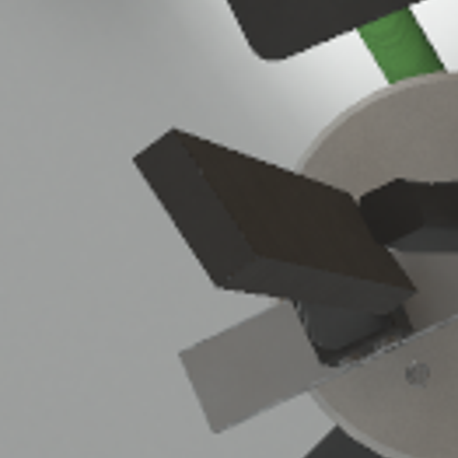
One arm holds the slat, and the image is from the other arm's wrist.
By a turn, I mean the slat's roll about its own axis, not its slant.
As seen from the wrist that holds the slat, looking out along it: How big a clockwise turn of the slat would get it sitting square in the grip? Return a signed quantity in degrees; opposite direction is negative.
-9

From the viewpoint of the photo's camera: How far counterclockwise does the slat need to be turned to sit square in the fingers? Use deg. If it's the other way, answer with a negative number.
-9

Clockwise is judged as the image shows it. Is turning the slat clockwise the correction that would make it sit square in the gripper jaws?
Yes
